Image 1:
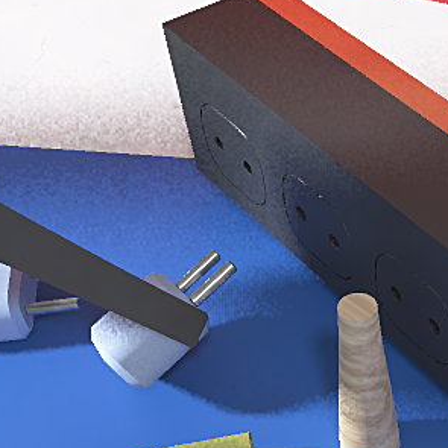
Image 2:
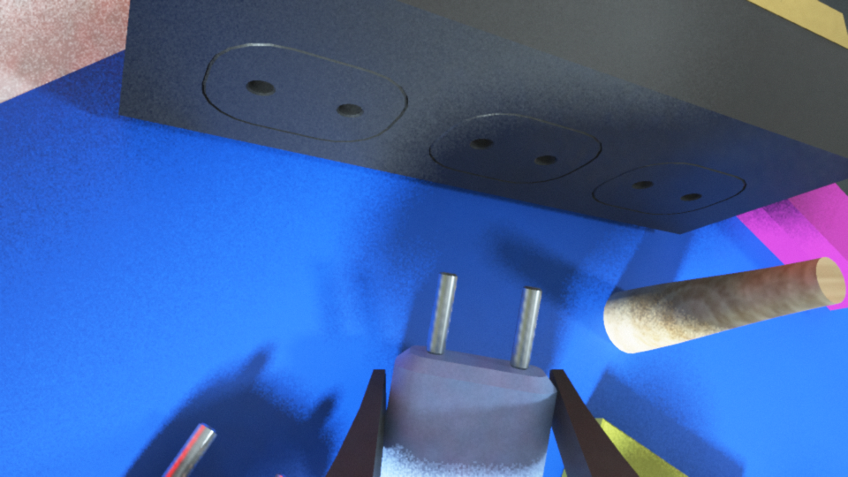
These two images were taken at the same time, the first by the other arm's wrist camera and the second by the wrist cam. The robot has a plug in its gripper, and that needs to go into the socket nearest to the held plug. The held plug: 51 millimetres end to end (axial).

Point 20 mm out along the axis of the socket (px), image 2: [518, 230]
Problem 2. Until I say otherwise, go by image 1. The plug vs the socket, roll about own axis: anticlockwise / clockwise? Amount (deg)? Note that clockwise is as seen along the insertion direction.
Anticlockwise, 28 degrees
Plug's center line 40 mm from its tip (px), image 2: [460, 456]
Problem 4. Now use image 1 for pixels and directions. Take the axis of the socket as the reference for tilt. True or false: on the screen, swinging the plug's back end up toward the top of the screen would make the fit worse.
False
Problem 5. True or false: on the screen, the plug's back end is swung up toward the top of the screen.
False
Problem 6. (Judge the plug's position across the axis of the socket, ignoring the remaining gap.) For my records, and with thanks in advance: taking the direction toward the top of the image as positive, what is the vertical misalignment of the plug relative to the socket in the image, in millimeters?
+5.0 mm
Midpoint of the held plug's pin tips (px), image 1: [225, 258]
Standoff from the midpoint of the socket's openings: 32.7 mm
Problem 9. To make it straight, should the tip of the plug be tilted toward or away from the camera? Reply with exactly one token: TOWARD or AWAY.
AWAY
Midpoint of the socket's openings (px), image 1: [317, 227]
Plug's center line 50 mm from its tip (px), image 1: [115, 361]
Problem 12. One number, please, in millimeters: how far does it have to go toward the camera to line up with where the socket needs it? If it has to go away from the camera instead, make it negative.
+5.9 mm
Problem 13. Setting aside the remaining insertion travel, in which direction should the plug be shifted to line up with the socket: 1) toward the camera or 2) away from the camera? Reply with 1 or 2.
1
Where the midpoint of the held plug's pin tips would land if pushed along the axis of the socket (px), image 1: [304, 217]
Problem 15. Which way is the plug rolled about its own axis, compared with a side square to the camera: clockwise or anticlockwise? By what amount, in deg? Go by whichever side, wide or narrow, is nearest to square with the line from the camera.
Clockwise, 19 degrees
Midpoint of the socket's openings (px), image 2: [514, 152]
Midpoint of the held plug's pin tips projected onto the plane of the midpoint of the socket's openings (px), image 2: [487, 146]
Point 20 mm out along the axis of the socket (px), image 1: [269, 253]
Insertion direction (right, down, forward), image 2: [0.01, -0.95, 0.30]
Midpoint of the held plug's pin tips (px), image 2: [490, 279]
